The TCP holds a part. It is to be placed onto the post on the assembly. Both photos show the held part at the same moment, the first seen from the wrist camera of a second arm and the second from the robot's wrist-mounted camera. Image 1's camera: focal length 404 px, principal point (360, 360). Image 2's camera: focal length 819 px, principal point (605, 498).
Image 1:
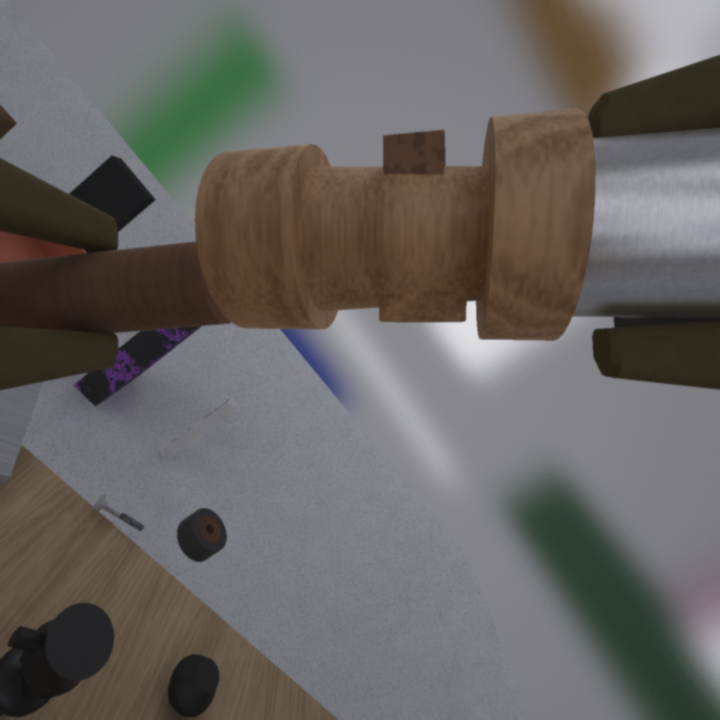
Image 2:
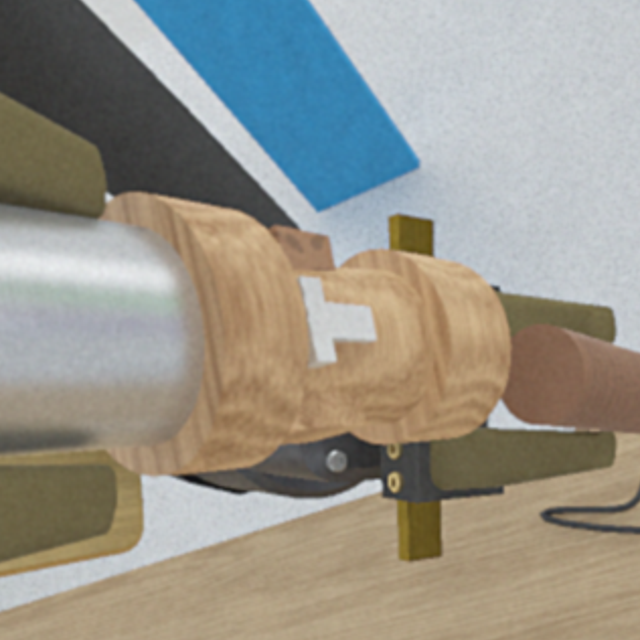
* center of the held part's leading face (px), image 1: (244, 245)
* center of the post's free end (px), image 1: (222, 282)
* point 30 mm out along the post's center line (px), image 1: (363, 269)
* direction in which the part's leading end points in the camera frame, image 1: [-0.98, -0.03, 0.21]
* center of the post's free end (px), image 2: (539, 374)
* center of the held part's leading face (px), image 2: (442, 350)
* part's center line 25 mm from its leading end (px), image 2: (321, 345)
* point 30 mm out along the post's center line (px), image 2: (429, 353)
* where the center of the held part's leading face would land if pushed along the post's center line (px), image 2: (478, 358)
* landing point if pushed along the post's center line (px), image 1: (188, 251)
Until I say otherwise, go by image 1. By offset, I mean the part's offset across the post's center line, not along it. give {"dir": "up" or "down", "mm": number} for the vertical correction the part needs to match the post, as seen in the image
{"dir": "down", "mm": 6.5}
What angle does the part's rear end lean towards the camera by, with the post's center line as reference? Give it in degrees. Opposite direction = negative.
6
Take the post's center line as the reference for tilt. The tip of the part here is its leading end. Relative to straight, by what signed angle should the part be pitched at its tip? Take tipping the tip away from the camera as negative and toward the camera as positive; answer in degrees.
+6°
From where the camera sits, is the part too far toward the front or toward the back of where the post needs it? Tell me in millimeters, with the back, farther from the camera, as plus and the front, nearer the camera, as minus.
-11.3 mm
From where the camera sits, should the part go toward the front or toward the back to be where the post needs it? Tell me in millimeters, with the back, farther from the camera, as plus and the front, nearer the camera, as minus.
+11.3 mm
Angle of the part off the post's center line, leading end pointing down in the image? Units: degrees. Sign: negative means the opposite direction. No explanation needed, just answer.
-4
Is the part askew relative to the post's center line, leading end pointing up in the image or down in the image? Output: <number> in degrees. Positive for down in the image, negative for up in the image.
-4
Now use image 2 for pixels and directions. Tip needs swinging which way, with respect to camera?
Away from the camera.
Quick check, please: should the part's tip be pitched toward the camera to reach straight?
No
